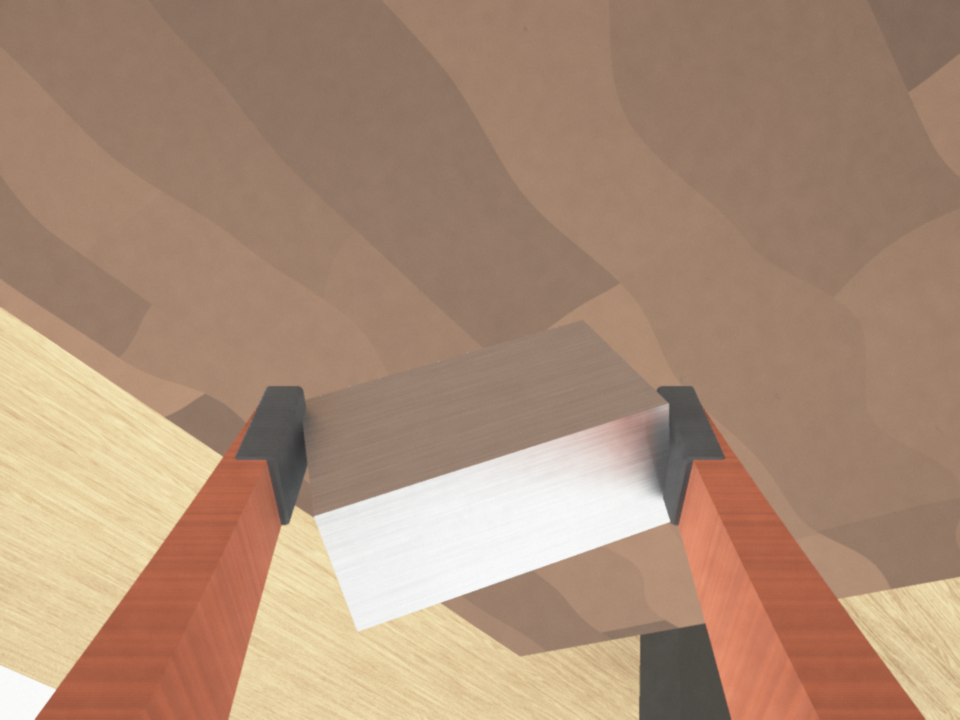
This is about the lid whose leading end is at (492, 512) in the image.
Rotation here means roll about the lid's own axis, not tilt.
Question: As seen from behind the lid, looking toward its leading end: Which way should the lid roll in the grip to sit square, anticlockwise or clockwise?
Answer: clockwise
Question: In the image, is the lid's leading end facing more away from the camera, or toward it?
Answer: away
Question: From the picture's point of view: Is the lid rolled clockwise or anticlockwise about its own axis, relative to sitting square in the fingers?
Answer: anticlockwise
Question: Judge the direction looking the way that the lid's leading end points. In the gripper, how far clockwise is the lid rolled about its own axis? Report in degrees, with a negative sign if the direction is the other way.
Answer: -17
